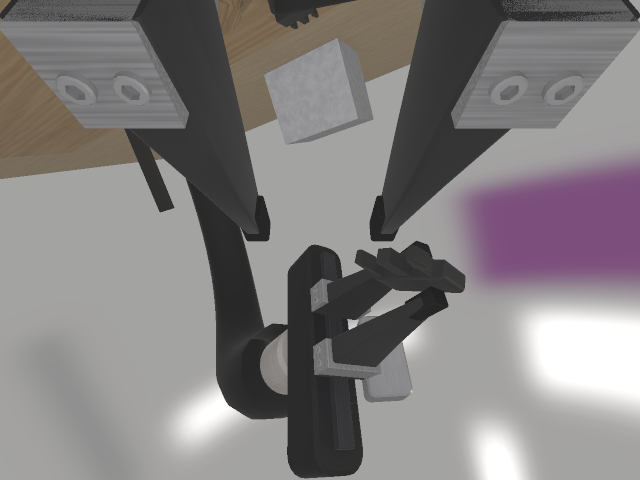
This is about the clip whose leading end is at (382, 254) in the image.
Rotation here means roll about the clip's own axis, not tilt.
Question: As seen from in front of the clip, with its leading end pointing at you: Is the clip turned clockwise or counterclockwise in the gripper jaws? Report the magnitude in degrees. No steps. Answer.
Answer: 24 degrees clockwise

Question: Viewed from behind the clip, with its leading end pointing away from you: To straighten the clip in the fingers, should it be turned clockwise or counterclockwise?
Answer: clockwise

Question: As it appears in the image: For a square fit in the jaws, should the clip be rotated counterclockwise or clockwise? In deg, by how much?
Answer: 24 degrees counterclockwise
